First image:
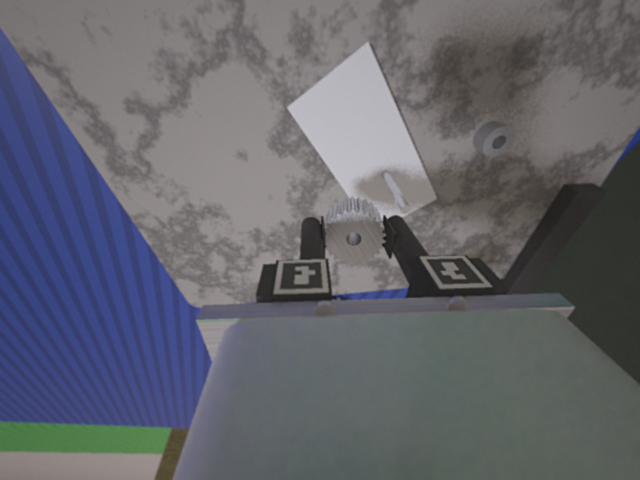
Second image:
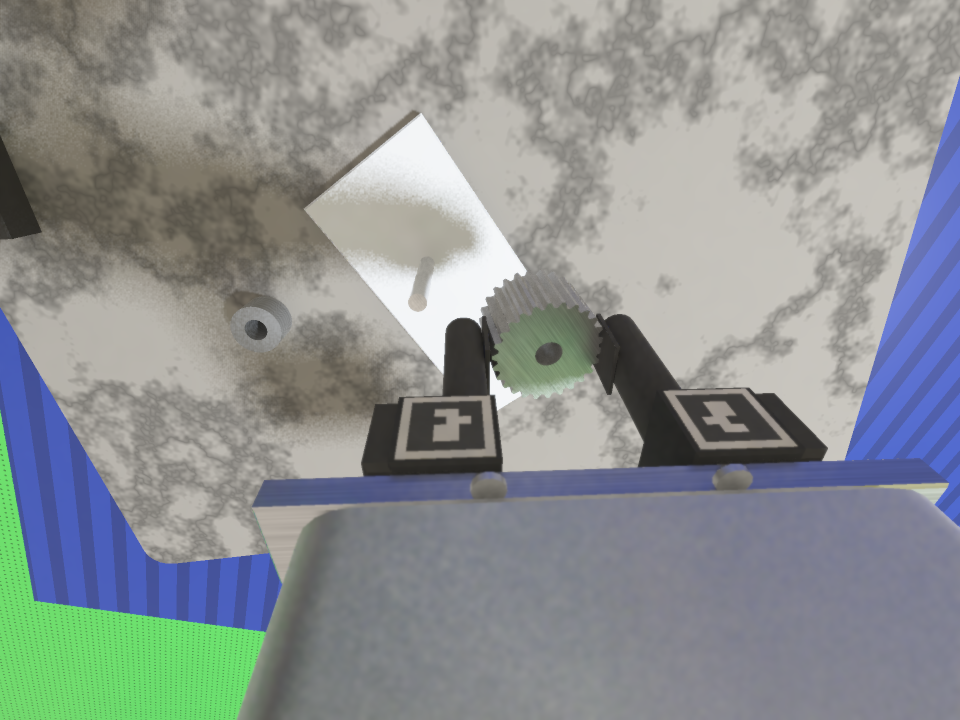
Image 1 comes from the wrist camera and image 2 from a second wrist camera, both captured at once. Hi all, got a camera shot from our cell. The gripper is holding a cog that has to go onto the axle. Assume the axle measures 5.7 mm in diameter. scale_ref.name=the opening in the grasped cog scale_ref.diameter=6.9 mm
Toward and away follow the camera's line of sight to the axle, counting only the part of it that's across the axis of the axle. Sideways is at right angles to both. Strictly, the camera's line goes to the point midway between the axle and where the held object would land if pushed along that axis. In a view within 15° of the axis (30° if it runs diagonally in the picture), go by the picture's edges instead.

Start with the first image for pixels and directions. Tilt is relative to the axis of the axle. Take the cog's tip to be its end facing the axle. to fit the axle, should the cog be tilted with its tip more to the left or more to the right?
left

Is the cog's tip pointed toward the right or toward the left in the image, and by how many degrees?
Toward the right, 2°

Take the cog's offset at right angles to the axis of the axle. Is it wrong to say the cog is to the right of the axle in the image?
Yes

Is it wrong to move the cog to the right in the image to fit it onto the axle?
No

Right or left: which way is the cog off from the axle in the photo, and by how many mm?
Left, 27.9 mm

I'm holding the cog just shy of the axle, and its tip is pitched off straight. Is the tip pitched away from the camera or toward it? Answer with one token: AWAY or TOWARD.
AWAY

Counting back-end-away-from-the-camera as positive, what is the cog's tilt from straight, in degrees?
-13 degrees

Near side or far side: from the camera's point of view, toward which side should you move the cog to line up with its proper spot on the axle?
Far side

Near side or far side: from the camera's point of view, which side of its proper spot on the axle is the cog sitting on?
Near side
